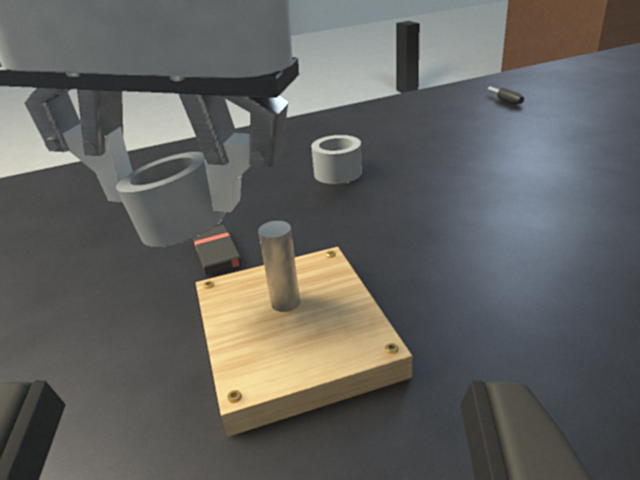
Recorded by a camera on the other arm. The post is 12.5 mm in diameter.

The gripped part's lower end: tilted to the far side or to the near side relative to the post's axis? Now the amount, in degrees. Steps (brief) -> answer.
Lower end at (184, 223)
20 mm back along its center line: (163, 174)
If it were straight, that would be at (172, 174)
The difference has a component of 2.1 px to the far side
At about 1.1 px/mm, that's 2.1 / 1.1 = 1.9 mm
Its back end leans asin(1.9 / 20) = 5° that way, so its lower end points to the near side
Final answer: Near side, 5°
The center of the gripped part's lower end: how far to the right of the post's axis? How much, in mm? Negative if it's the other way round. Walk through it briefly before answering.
Lower end at (184, 223), post at (274, 229)
Gap along the axis ≈ 8.3 mm
Pushed straight on, it lands at (189, 242)
Its miss has a component of 85.5 px left
Scale that way ≈ 2.66 px/mm
Offset = 85.5 / 2.66 = 32.1 mm
Final answer: -32.1
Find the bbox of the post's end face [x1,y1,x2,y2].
[258, 220, 290, 237]
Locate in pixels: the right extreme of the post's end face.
(290, 225)
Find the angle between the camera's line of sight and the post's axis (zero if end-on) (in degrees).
60°
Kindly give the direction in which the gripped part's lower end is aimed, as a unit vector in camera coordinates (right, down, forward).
[0.25, 0.85, 0.46]
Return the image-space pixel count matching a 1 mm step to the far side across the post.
1.3
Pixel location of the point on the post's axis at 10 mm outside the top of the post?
(270, 206)
